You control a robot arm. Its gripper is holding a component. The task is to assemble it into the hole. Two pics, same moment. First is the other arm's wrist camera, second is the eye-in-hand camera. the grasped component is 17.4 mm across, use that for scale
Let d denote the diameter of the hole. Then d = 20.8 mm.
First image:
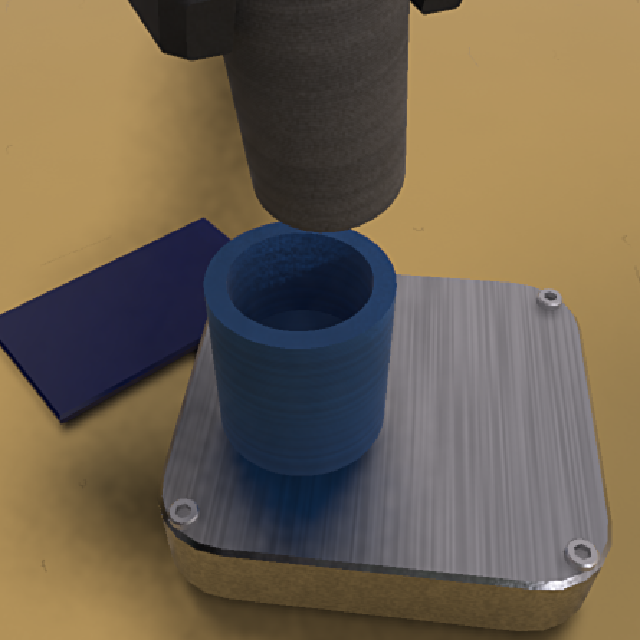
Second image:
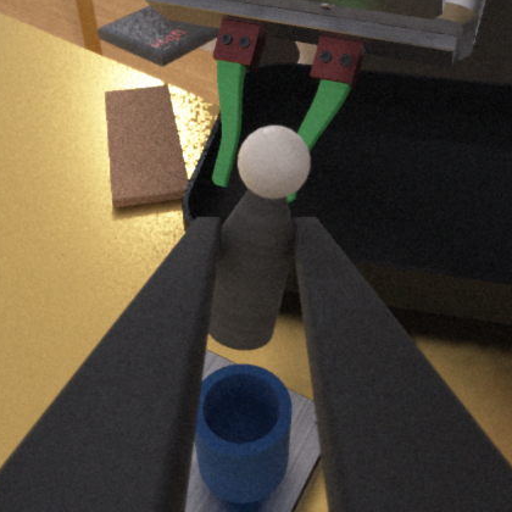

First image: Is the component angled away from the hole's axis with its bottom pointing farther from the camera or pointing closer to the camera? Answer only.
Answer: farther
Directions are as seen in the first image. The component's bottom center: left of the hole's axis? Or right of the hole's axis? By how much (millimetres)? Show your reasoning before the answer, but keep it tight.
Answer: Bottom at [328, 173], hole at [300, 279]
Gap along the axis ≈ 23.1 mm
Pushed straight in, it lands at [326, 318]
Its miss has a component of 26.3 px right
Scale that way ≈ 7.28 px/mm
Offset = 26.3 / 7.28 = 3.6 mm
So: right, 3.6 mm
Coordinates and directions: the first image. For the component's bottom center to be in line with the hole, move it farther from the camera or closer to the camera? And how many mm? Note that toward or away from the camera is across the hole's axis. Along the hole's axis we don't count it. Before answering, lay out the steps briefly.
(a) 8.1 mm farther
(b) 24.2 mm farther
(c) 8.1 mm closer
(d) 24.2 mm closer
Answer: The first image: bottom at [328, 173], hole at [300, 279]
The second image: bottom at [239, 327], hole at [241, 406]
Let g be the gap along the axis, d the offset away from the first image's camera, and s the offset to the right in the first image
s ≈ 3.6 mm
In the first image it looks 11.9 mm out along the axis: 0.75 g + 0.66 d - 0.01 s = 11.9
In the second image it looks 19.1 mm out along the axis: 0.5 g - 0.78 d + 0.36 s = 19.1
Solving: g = 23.0 mm, d = -8.1 mm
So: a
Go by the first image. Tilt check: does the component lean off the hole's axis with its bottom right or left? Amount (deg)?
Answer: right, 5°
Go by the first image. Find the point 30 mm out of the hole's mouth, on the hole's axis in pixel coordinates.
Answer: [296, 82]
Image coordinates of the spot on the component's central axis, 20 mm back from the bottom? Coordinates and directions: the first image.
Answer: [314, 29]
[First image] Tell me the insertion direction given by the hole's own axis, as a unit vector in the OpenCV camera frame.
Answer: [0.01, 0.69, 0.72]
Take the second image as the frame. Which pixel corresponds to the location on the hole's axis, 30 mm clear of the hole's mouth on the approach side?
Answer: [239, 339]
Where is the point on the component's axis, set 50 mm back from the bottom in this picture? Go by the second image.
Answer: [276, 148]
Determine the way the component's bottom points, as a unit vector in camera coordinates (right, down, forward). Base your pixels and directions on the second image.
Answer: [-0.17, 0.85, 0.50]
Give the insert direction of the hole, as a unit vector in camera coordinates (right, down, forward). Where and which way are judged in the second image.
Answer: [0.00, 0.73, 0.68]
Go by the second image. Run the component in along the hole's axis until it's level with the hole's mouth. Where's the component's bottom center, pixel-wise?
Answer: [240, 378]
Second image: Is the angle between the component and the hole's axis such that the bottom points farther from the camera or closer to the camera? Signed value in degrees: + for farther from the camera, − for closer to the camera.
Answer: -12
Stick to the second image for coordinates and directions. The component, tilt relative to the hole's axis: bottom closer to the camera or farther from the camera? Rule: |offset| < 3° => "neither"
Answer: closer
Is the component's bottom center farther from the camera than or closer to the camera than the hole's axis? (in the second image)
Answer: farther
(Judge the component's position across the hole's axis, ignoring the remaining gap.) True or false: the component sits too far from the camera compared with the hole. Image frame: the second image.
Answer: True
